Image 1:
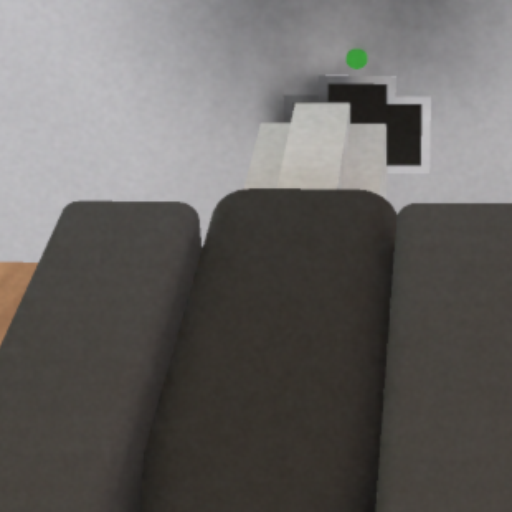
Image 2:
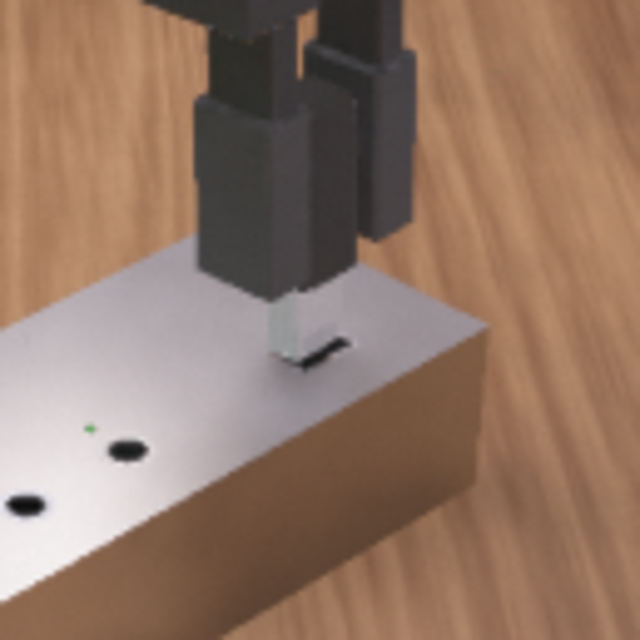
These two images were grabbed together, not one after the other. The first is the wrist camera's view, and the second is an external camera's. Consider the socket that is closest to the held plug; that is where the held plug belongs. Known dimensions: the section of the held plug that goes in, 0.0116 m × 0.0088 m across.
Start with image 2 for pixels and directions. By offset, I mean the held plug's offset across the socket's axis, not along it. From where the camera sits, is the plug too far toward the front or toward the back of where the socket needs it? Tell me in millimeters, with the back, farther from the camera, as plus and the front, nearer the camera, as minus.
-2 mm
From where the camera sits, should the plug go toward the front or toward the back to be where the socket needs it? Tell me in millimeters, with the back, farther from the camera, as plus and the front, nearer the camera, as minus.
+2 mm
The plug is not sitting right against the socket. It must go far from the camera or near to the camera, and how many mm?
Far from the camera, by 2 mm.
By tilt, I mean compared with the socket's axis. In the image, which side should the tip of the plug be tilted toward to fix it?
Left
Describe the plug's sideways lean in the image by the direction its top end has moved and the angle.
Left, 2.3°
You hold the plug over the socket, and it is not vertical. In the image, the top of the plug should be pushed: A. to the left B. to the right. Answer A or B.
B
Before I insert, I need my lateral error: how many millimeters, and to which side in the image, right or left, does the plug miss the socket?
2 mm, left
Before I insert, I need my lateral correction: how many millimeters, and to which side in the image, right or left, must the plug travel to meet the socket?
2 mm, right
